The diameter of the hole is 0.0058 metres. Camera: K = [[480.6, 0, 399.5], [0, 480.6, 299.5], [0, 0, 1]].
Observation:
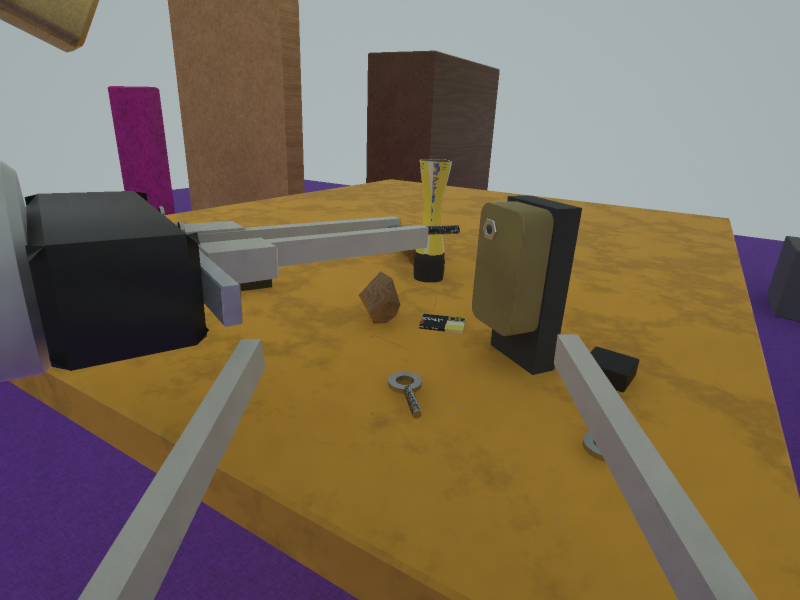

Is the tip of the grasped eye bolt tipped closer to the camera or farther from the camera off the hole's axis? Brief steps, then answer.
If it were straight, the grasped eye bolt would be seen about 58° from end-on
It's seen about 71° from end-on
Its rear end leans 71 - 58 = 13° farther from the camera, so its tip points closer to the camera
So: Closer

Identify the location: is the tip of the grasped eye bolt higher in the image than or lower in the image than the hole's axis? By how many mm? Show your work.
Tip at (458, 229), hole at (488, 229)
Gap along the axis ≈ 20.1 mm
Pushed straight in, it lands at (488, 227)
Its miss has a component of 2.0 px up in the image
Scale that way ≈ 1.75 px/mm
Offset = 2.0 / 1.75 = 1.1 mm
So: 1.1 mm higher
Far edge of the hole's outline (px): (486, 229)
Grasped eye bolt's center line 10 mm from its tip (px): (441, 230)
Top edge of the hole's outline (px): (488, 224)
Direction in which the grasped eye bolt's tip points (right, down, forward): [0.98, -0.06, 0.20]
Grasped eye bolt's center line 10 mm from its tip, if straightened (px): (443, 230)
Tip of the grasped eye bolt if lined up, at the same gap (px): (458, 231)
